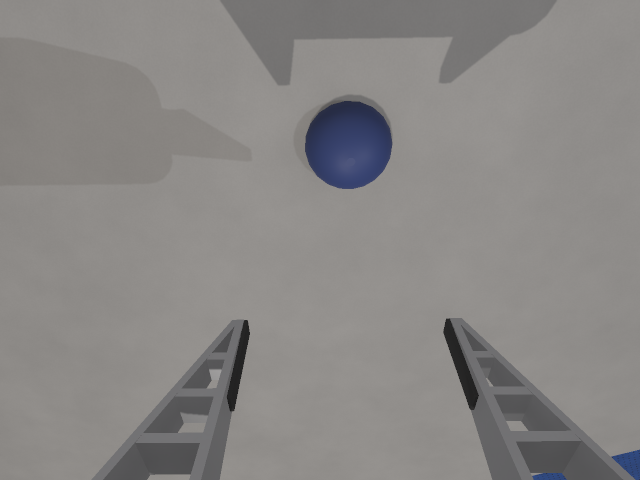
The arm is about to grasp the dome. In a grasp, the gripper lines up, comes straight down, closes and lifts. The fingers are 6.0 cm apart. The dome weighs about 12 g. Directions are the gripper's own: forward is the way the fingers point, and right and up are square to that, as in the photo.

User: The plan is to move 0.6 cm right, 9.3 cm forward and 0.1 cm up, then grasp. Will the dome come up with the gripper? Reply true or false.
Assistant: false

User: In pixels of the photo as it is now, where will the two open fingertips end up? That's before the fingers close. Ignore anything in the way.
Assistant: [288, 190] and [408, 189]

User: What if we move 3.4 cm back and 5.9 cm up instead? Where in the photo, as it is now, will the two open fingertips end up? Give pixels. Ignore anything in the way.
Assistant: [175, 213] and [558, 209]

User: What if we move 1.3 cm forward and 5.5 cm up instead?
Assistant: [233, 137] and [464, 134]

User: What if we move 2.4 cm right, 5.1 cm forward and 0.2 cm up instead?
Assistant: [324, 232] and [470, 230]
